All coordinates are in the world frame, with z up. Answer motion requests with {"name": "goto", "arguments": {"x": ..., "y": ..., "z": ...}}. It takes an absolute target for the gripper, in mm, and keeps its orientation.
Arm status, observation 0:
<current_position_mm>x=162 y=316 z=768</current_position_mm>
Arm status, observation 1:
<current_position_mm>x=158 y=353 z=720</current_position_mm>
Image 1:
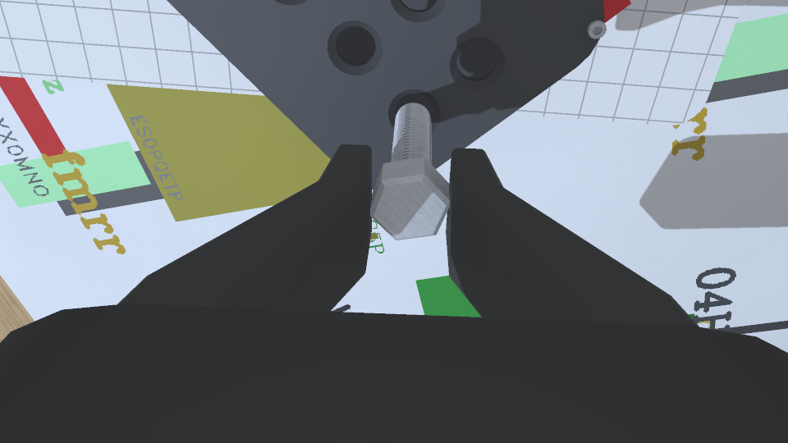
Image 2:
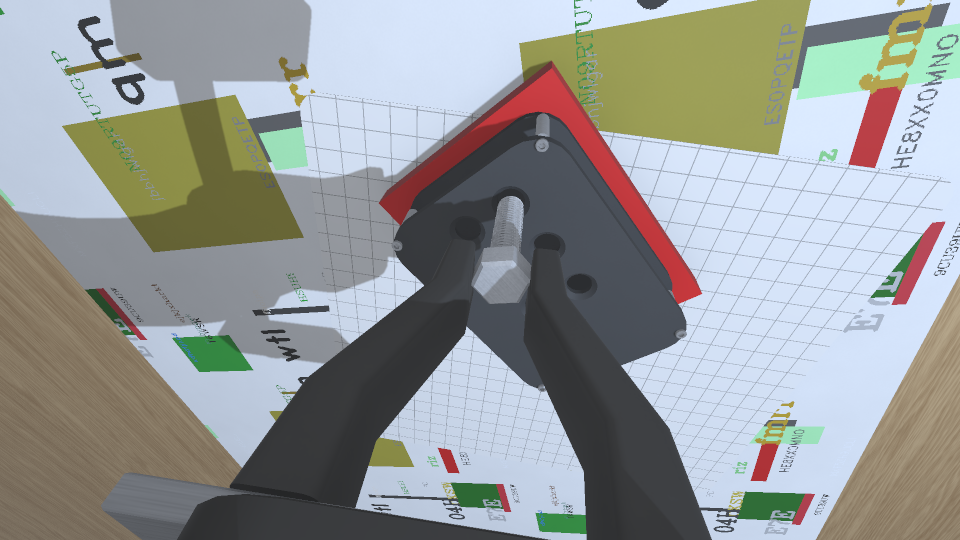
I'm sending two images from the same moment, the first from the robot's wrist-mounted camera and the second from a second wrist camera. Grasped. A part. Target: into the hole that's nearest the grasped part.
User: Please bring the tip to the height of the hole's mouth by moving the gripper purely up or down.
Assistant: {"name": "goto", "arguments": {"x": 158, "y": 353, "z": 717}}
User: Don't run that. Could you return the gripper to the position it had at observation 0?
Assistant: {"name": "goto", "arguments": {"x": 162, "y": 316, "z": 768}}
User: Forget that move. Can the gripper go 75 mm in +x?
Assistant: {"name": "goto", "arguments": {"x": 233, "y": 353, "z": 720}}
